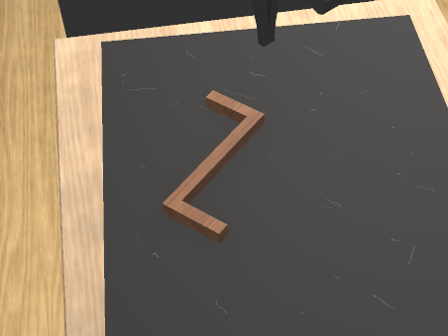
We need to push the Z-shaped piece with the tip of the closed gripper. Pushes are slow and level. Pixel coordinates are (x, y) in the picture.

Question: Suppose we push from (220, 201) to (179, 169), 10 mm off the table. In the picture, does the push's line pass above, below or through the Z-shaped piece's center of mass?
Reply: Below it

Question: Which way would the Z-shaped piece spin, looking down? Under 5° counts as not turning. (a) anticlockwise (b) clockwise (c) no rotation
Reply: b
